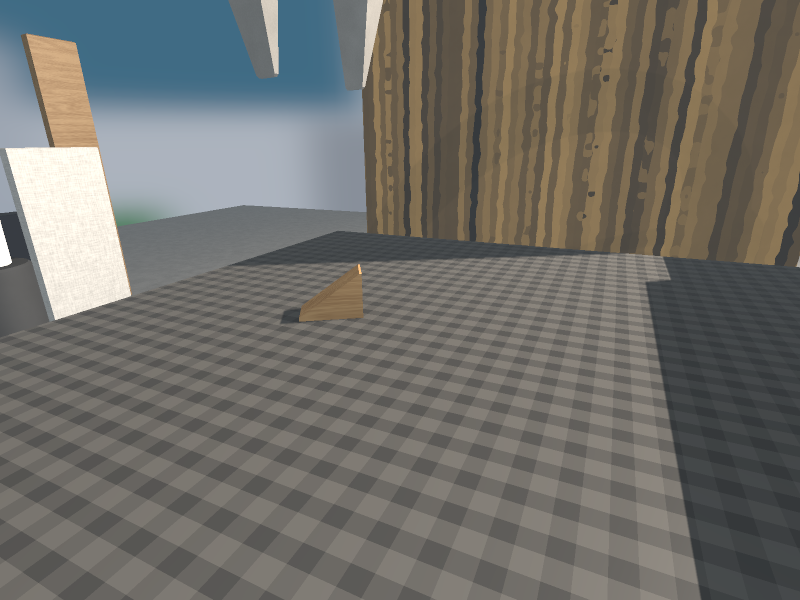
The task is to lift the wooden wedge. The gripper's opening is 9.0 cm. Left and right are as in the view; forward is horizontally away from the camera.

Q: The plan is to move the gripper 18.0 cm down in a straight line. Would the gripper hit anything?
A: Yes.
